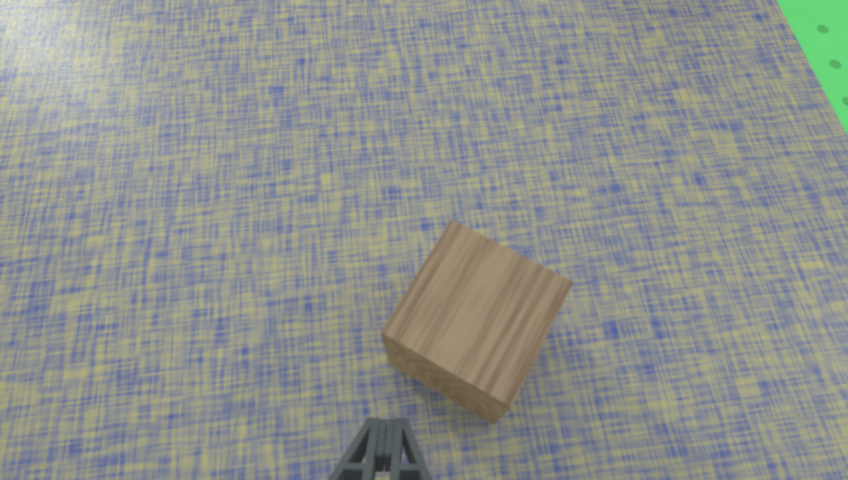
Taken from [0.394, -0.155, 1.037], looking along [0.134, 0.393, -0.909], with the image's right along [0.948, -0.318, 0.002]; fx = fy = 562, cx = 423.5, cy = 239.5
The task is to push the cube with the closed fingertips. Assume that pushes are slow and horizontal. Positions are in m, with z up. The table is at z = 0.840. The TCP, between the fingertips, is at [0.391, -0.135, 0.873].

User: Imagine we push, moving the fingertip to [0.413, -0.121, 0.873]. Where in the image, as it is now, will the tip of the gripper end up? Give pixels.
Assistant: [445, 352]

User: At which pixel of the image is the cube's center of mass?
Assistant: [473, 326]

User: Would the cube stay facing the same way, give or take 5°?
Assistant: Yes

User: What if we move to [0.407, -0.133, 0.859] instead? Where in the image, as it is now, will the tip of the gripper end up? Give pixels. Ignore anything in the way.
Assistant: [440, 407]

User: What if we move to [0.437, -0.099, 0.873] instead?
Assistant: [494, 263]
